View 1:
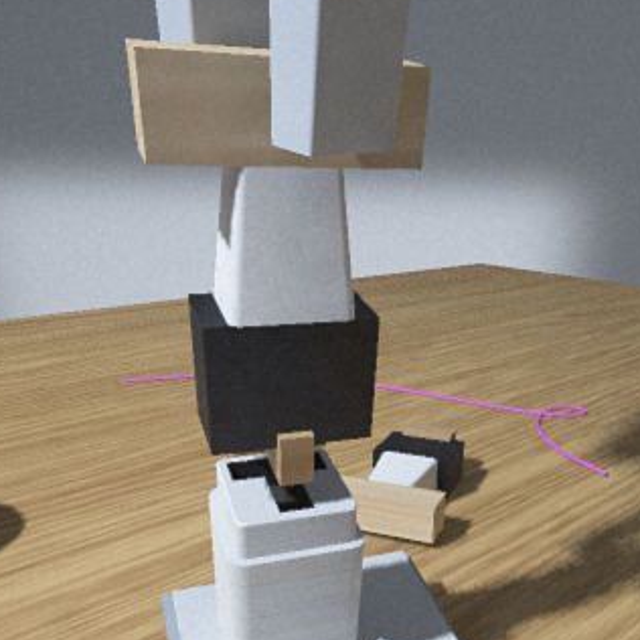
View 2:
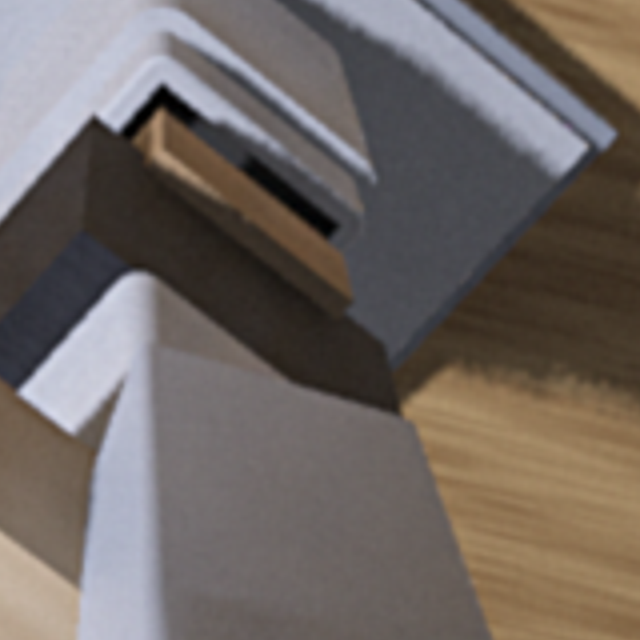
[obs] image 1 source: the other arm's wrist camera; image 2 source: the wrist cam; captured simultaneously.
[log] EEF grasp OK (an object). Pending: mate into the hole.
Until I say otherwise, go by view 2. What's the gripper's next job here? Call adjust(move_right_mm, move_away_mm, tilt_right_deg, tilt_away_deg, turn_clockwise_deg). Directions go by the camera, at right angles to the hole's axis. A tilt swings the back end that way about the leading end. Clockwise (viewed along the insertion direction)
adjust(0.0, 0.1, 0, 0, 0)
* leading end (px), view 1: (284, 459)
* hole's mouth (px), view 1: (284, 482)
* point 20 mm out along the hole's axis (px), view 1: (284, 396)
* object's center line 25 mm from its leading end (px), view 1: (283, 343)
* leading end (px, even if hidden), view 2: (175, 264)
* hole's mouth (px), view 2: (175, 239)
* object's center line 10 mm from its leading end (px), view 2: (176, 313)
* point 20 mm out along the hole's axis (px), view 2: (178, 337)
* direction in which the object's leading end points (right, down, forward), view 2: [-0.02, -0.23, 0.97]
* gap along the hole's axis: 5.8 mm
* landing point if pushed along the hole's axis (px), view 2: (175, 238)
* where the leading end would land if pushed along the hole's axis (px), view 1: (284, 482)
